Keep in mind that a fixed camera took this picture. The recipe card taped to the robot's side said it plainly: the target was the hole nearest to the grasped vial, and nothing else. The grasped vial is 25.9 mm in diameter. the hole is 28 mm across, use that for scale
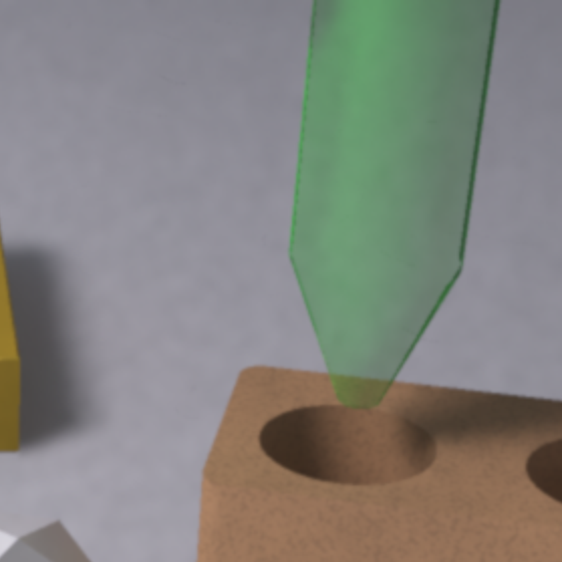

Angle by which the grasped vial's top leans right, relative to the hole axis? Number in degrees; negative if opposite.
1
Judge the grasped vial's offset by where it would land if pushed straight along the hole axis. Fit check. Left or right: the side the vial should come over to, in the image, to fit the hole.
Left
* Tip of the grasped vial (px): (358, 400)
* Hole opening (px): (347, 443)
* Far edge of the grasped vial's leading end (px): (359, 391)
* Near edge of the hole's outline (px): (343, 484)
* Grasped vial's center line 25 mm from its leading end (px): (376, 248)
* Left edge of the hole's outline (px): (259, 435)
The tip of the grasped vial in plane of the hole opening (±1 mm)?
No
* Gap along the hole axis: 7.6 mm
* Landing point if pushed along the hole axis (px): (354, 444)
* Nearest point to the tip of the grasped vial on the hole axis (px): (352, 399)
